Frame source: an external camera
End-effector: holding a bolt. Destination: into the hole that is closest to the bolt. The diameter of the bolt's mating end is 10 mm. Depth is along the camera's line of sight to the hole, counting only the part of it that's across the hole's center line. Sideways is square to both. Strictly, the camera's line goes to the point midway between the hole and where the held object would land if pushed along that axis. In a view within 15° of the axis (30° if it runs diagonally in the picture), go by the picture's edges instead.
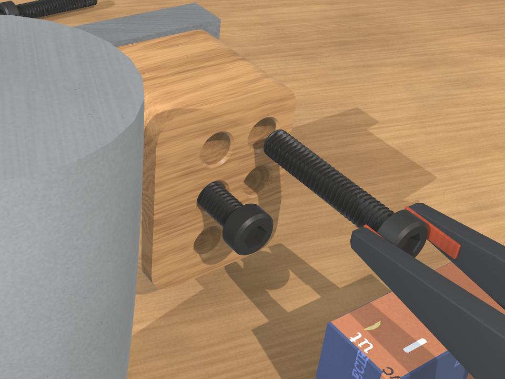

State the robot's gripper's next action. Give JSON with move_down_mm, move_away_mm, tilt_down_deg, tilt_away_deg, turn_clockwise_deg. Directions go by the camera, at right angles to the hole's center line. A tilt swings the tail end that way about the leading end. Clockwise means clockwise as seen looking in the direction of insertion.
{"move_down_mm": 0.3, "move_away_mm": -0.3, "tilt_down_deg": 0, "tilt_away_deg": 0, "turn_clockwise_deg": 0}

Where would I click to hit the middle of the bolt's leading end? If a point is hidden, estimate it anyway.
(274, 142)

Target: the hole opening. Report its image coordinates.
(263, 135)

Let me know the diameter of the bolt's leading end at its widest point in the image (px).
30 px

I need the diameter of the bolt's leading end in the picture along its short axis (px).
19 px

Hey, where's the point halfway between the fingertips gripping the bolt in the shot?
(384, 221)

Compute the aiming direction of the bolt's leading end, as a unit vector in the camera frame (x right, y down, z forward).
[-0.60, -0.51, 0.61]

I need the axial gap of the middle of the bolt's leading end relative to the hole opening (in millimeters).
5.1 mm

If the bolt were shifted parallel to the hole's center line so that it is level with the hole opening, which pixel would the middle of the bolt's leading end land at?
(264, 134)

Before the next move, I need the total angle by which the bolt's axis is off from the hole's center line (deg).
0 deg
